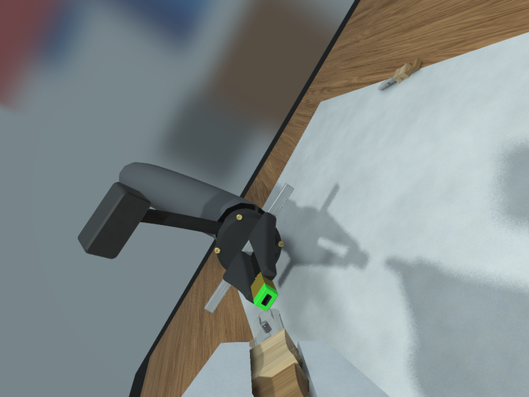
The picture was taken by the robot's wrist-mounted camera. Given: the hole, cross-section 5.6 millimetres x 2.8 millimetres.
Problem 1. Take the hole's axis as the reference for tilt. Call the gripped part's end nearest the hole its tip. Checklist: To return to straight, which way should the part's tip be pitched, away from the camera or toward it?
The tip should be pitched 2° toward the camera.
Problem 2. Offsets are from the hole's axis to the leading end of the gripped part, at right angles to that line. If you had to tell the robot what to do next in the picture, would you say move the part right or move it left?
I'd say move it right.
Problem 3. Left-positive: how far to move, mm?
-2 mm
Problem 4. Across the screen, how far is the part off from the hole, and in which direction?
2 mm to the left
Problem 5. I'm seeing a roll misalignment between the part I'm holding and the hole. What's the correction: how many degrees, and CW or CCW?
26° CCW
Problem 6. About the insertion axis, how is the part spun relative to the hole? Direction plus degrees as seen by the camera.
CW 26°
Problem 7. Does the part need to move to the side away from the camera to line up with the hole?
Yes
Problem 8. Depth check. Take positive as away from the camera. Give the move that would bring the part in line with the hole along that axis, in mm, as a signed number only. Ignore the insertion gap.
+7
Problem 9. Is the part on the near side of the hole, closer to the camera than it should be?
Yes
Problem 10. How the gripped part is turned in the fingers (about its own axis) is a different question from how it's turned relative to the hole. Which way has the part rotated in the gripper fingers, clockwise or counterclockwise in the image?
Counterclockwise
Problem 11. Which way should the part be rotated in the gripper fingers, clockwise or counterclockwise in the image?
Clockwise
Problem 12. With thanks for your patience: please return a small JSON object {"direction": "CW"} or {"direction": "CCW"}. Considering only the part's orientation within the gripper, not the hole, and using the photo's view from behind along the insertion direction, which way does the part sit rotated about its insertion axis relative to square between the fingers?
{"direction": "CCW"}
